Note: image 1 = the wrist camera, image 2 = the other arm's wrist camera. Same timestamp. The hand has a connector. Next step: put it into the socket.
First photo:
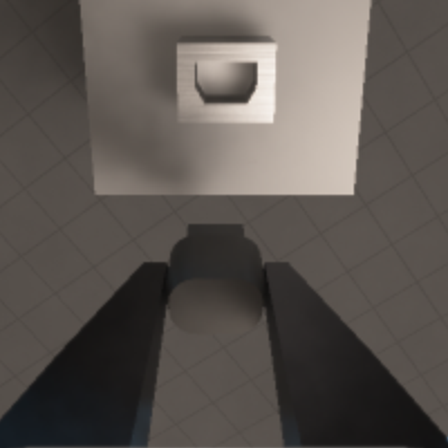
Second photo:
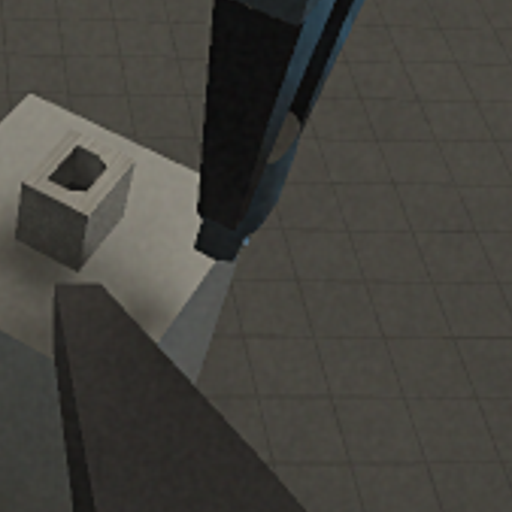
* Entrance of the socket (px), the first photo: (226, 83)
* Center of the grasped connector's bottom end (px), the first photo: (215, 240)
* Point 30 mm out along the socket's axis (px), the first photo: (228, 111)
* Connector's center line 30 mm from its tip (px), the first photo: (215, 305)
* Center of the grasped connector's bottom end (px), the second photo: (224, 240)
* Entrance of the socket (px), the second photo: (79, 170)
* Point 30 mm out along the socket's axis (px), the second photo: (97, 64)
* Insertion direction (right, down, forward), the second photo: [-0.05, 0.68, 0.73]
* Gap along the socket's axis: 3.0 mm
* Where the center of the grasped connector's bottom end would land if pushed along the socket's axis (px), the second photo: (221, 250)
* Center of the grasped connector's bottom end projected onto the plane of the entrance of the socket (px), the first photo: (215, 234)
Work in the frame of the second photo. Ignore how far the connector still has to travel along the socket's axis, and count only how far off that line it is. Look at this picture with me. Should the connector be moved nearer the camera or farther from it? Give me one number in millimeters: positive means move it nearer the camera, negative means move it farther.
-13.2 mm
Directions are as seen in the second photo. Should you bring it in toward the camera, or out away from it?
Out away from it
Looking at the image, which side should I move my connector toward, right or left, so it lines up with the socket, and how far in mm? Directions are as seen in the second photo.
Left, 32.8 mm
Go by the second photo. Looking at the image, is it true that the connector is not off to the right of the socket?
No
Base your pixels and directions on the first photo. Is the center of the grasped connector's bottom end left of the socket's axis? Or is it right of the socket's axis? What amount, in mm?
Left, 3.3 mm
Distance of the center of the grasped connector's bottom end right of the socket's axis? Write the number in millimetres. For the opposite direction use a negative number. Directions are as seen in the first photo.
-3.3
